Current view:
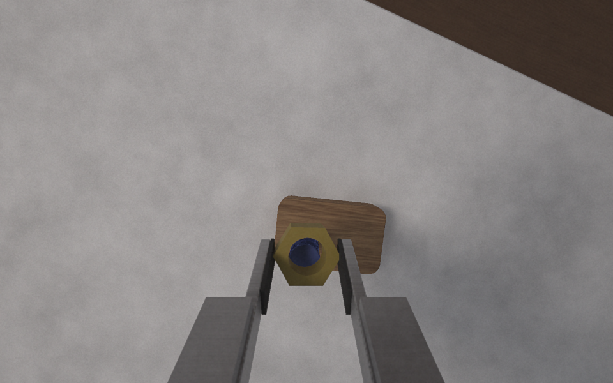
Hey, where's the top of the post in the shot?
(304, 259)

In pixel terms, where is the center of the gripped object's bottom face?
(304, 249)

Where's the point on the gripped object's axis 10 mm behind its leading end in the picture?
(306, 254)

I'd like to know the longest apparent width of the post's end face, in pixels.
29 px

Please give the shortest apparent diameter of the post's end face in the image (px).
28 px

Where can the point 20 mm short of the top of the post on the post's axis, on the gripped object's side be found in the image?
(304, 274)

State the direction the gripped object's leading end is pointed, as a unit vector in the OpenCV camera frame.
[-0.08, -0.04, 1.00]

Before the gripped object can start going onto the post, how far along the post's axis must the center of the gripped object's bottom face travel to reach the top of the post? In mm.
3.1 mm

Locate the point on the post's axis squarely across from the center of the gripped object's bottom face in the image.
(304, 261)

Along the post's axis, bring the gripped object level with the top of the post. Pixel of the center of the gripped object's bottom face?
(304, 247)

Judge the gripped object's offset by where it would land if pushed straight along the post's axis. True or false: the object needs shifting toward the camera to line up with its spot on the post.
False

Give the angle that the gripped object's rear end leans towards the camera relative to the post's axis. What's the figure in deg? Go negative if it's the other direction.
3

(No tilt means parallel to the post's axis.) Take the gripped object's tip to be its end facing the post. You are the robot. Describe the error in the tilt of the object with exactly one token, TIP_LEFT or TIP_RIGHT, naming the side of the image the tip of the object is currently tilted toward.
TIP_LEFT

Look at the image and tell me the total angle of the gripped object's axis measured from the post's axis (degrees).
6°

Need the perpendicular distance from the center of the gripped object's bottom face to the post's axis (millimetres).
5.9 mm
